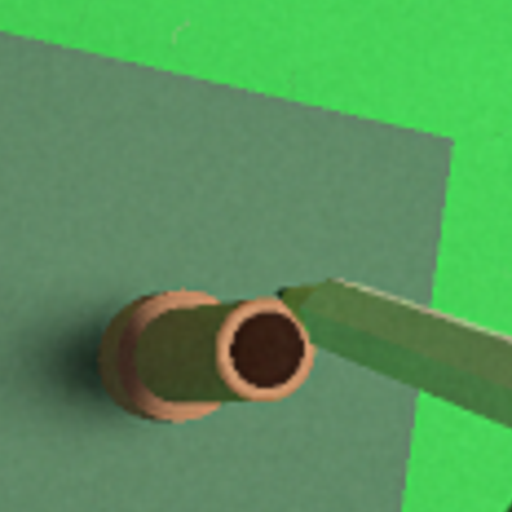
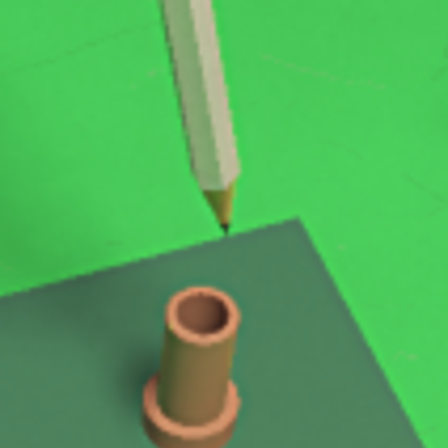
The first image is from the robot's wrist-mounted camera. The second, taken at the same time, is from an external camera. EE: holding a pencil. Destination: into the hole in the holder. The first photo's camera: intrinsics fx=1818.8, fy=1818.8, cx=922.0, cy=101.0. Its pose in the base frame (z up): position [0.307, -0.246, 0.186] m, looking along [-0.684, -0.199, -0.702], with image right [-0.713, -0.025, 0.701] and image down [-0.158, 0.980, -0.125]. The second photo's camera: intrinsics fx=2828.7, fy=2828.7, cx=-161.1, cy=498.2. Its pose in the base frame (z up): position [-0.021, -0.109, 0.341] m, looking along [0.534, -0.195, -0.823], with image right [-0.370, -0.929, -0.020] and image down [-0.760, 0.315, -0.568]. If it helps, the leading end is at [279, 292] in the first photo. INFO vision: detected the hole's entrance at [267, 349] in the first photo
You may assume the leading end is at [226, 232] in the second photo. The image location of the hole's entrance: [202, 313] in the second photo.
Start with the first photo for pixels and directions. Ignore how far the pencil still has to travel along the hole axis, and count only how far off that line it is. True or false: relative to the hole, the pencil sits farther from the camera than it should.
False

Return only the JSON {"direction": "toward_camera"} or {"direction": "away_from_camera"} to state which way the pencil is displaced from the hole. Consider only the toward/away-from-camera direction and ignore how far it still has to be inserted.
{"direction": "toward_camera"}

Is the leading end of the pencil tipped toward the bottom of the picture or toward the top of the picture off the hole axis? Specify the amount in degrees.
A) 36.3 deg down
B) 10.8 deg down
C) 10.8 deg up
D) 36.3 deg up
C

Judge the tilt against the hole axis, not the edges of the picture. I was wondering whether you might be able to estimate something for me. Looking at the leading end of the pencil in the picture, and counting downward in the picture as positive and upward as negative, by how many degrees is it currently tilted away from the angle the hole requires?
-10.8°

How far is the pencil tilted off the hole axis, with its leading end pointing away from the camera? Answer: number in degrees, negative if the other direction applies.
+4.7

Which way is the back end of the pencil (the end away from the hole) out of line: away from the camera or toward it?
Toward it

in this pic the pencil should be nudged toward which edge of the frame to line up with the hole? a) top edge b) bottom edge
b
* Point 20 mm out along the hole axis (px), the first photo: [355, 344]
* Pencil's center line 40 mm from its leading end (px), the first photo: [451, 358]
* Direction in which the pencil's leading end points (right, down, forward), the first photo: [-0.65, -0.06, 0.76]
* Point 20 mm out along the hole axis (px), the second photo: [213, 231]
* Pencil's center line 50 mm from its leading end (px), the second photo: [186, 14]
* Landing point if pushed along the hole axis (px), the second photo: [219, 281]
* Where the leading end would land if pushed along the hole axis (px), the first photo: [229, 298]
